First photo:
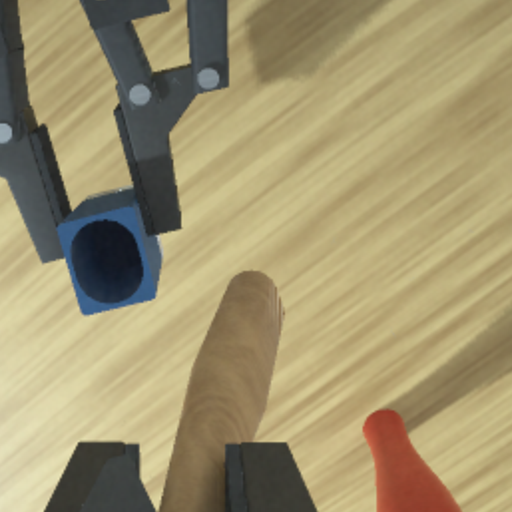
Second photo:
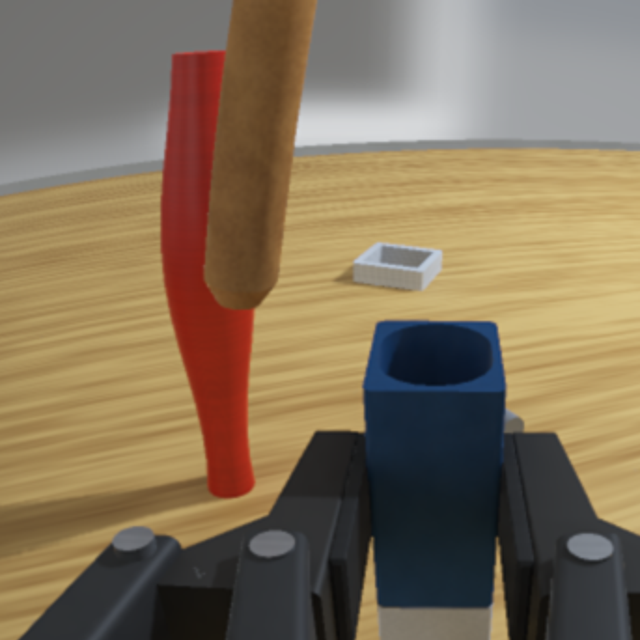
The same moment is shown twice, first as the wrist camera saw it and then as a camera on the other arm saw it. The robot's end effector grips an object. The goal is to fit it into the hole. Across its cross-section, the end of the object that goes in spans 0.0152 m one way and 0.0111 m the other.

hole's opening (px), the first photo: (106, 262)
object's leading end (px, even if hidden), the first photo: (257, 298)
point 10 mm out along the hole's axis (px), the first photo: (101, 272)
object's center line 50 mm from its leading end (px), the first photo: (226, 396)
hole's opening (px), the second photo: (435, 352)
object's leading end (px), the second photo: (240, 298)
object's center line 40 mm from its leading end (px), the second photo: (270, 33)
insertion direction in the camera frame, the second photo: [-0.01, 0.84, 0.54]
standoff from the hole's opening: 2.1 mm
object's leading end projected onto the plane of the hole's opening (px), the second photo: (241, 311)
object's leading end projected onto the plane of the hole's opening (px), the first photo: (256, 295)
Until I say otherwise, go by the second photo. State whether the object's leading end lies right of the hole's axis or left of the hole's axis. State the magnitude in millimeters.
left, 27.1 mm
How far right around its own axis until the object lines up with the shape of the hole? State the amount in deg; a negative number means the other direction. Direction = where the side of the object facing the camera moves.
-8
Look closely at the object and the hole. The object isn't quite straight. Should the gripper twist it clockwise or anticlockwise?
clockwise
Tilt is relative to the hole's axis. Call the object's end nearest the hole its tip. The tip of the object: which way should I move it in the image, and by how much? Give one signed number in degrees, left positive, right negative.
-10°
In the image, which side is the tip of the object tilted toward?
Left
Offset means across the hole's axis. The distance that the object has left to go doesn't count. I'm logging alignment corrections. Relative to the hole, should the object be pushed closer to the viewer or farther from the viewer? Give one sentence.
It should be pushed closer to the viewer.
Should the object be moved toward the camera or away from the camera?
toward the camera
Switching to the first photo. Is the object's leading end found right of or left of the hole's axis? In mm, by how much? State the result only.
right, 32.7 mm
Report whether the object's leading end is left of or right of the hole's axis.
right
